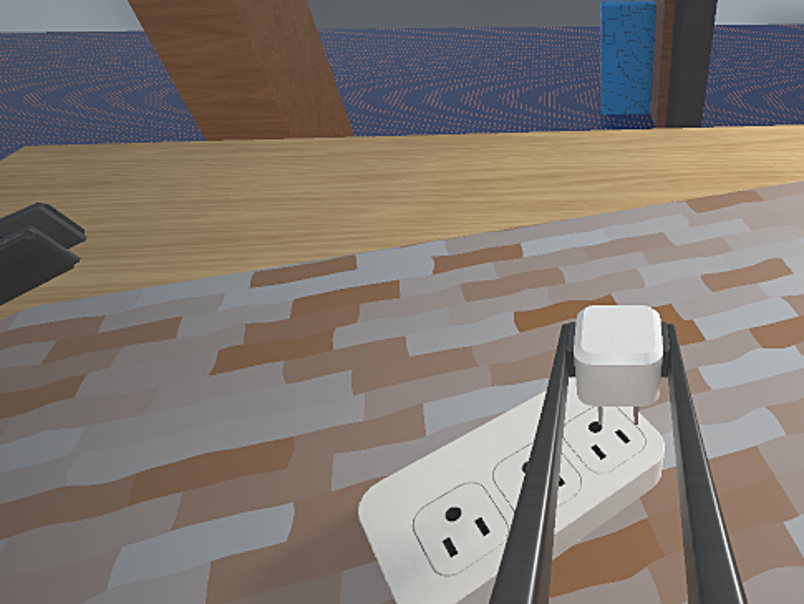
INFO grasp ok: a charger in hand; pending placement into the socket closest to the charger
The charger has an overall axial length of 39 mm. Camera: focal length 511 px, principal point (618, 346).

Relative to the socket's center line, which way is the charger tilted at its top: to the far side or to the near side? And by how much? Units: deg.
2° to the far side
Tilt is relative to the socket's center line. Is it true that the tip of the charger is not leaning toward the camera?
No
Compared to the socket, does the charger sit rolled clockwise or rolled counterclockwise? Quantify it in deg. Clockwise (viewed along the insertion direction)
38° clockwise
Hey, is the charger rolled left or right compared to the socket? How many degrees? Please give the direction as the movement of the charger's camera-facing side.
38° left
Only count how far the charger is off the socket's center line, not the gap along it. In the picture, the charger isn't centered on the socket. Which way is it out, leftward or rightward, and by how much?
Rightward, 5.8 mm
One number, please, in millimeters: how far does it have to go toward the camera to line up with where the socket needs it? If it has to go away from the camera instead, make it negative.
-8.8 mm
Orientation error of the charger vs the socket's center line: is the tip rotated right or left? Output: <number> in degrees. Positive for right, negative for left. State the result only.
+1
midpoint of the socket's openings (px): (603, 436)
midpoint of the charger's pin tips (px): (618, 407)
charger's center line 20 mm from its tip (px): (618, 370)
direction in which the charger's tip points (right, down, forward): [0.00, 0.73, 0.68]
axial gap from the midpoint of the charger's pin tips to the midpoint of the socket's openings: 30.6 mm
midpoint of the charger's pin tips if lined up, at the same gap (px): (602, 389)
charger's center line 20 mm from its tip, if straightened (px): (619, 371)
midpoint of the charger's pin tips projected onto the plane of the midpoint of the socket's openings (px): (617, 453)
